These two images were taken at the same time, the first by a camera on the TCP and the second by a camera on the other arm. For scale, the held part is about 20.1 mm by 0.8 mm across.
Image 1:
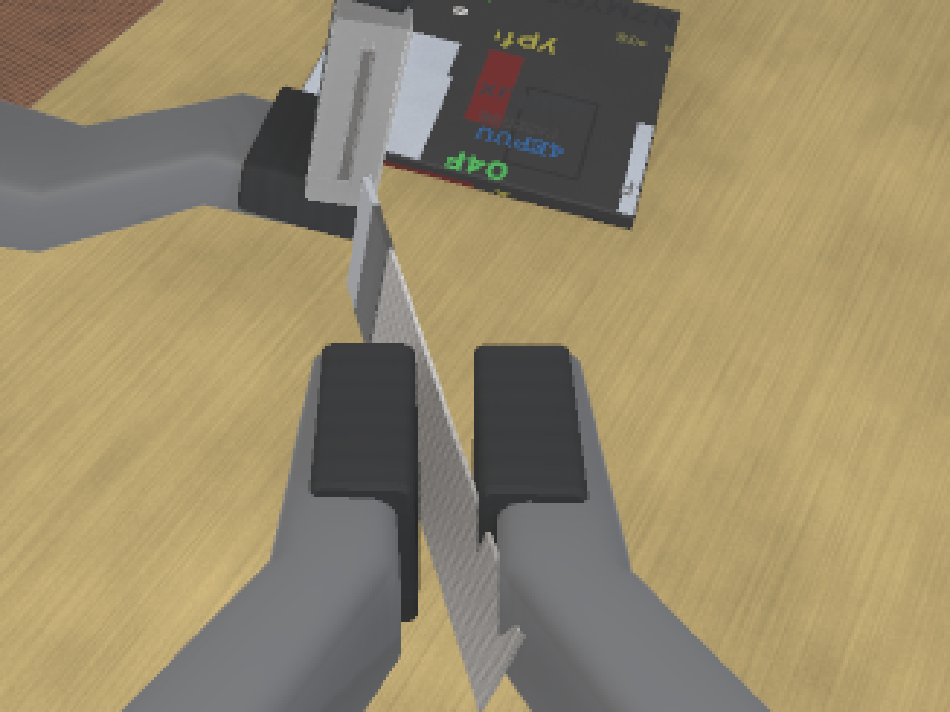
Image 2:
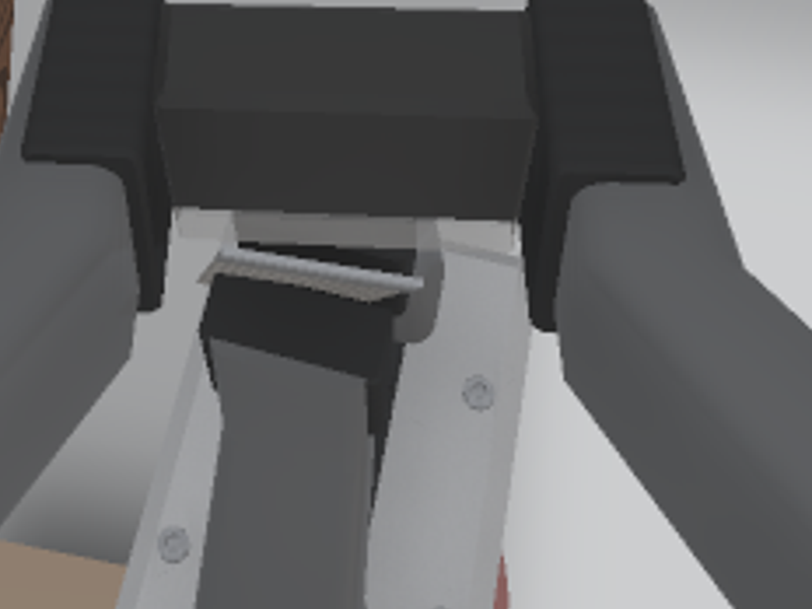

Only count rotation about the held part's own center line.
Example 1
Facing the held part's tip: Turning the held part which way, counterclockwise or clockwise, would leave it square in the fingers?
Clockwise
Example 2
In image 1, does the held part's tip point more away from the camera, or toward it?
Away
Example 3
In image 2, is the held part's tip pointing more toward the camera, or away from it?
Toward
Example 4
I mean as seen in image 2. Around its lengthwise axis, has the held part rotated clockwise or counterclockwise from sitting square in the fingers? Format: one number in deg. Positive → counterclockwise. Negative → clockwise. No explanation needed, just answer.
10
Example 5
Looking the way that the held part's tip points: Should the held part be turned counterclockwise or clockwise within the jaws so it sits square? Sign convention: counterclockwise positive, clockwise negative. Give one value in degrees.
10
